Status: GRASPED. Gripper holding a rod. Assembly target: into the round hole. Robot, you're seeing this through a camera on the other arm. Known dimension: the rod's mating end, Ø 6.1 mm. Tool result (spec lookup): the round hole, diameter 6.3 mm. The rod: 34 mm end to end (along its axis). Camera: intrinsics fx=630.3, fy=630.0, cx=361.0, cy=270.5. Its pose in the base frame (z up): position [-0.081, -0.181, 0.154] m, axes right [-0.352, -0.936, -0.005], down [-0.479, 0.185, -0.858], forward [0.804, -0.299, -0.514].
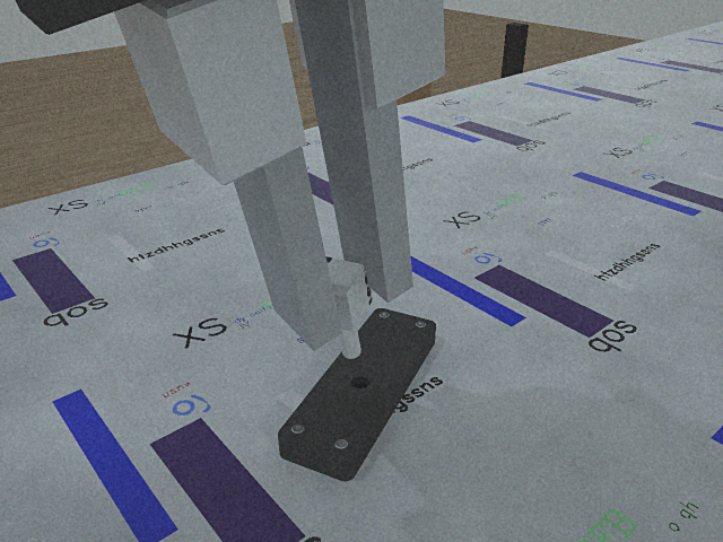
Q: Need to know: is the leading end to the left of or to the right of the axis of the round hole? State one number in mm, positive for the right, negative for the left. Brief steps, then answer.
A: Leading end at (351, 351), round hole at (360, 382)
Gap along the axis ≈ 19.0 mm
Pushed straight in, it lands at (352, 396)
Its miss has a component of 7.9 px to the left
Scale that way ≈ 2.93 px/mm
Offset = 7.9 / 2.93 = 2.7 mm
So: -2.7

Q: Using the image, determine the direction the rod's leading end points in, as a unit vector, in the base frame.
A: [0.16, -0.18, -0.97]

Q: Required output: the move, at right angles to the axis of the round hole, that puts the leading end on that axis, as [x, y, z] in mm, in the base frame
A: [5.6, -4.9, 0.0]

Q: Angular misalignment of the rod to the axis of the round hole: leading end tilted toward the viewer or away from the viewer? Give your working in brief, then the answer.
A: If it were straight, the rod would be seen about 52° from end-on
It's seen about 40° from end-on
Its tail end leans 52 - 40 = 12° toward the viewer, so its leading end points away from the viewer
So: Away

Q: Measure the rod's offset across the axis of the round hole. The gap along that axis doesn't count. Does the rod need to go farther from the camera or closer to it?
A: Farther from the camera, by 6.9 mm.

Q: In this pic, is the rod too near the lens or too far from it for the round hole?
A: Too near

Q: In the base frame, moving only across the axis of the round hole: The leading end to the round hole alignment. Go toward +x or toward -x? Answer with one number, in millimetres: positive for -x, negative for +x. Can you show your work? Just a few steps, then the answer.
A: Move to the right ≈ 2.7 mm, along [-0.34, -0.94, 0.00]
Move away from the viewer ≈ 6.9 mm, along [0.94, -0.34, 0.00]
x: 2.7 × -0.34 + 6.9 × 0.94 = 5.6 mm
So: -5.6

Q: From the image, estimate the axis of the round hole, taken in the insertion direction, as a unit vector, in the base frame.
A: [0.00, 0.00, -1.00]

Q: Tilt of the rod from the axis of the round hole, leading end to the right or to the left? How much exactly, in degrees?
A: Right, 7°

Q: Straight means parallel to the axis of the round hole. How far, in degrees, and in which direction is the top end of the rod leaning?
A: 7° to the left
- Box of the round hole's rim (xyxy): [351, 376, 369, 388]
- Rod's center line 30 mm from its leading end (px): (338, 285)
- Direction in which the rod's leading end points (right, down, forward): [0.12, 0.72, 0.69]
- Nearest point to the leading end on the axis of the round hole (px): (359, 338)
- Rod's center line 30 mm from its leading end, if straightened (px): (350, 271)
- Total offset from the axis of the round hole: 7.4 mm
